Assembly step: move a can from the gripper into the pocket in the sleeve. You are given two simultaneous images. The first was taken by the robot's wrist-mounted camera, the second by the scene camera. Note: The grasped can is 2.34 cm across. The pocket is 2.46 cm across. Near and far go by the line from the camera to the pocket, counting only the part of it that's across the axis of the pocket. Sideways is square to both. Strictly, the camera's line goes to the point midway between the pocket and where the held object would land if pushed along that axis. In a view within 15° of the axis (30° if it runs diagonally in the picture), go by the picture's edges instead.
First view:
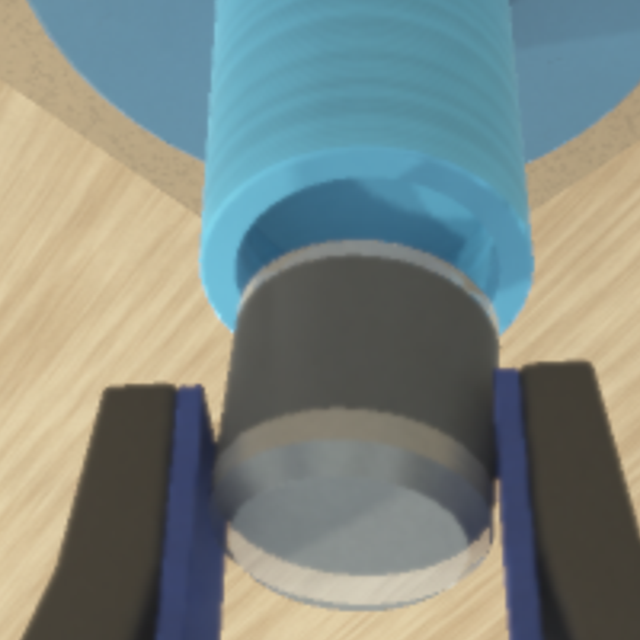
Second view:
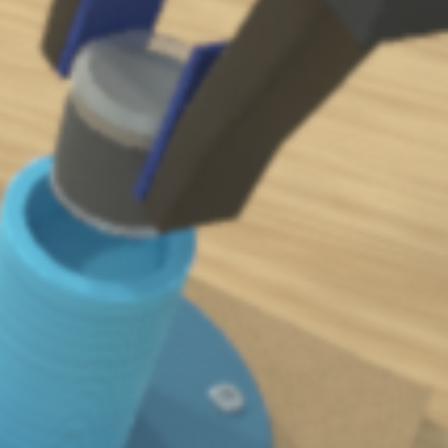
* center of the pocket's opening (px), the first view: [368, 276]
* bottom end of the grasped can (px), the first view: [370, 317]
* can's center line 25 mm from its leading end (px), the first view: [349, 546]
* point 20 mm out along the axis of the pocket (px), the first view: [371, 444]
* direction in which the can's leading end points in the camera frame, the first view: [0.01, -0.81, 0.58]
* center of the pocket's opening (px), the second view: [100, 222]
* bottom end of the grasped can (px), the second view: [122, 191]
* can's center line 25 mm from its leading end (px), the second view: [151, 74]
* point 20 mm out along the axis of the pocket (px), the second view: [128, 137]
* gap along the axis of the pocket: 0.0070 m
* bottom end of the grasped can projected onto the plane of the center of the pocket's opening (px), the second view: [112, 220]
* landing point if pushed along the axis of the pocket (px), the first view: [369, 260]
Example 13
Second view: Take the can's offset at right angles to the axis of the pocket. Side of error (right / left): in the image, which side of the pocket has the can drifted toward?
Right
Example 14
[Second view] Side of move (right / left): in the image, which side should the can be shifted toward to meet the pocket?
Left
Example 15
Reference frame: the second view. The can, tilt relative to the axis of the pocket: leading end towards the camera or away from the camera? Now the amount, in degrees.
towards, 3°
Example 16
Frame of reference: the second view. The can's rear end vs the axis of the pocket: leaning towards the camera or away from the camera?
away
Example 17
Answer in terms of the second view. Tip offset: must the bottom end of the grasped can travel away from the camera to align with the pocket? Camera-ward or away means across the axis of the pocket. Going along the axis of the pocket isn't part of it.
no
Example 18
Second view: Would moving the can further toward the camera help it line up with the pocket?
Yes
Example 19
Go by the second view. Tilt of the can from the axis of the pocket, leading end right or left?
right
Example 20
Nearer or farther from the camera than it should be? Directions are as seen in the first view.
nearer
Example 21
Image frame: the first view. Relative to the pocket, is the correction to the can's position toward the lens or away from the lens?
Away from the lens
